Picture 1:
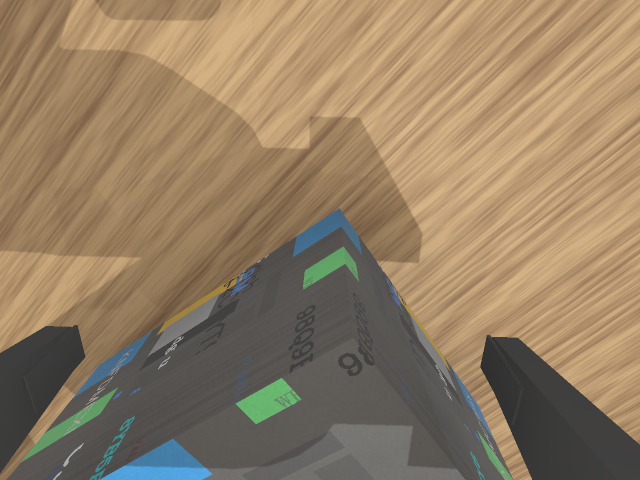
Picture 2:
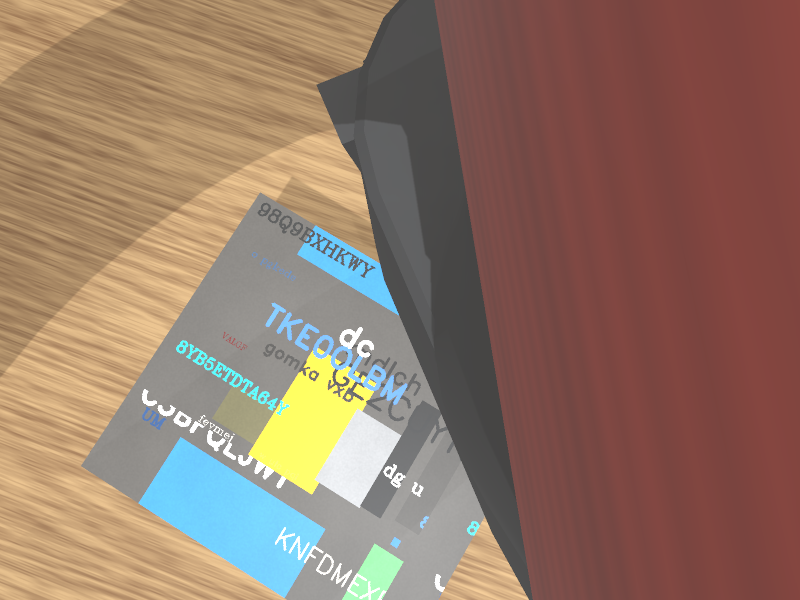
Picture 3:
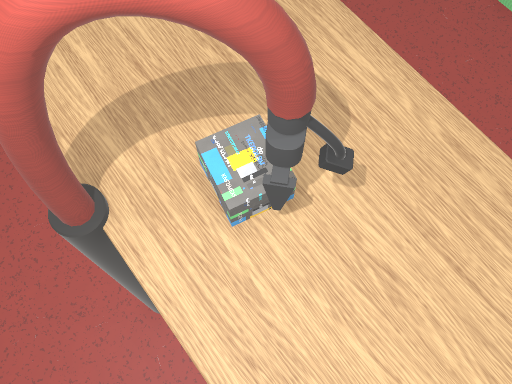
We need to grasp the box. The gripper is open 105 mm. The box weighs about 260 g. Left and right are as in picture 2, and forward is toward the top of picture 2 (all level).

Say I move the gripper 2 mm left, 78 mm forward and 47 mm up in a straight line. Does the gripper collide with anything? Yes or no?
Yes
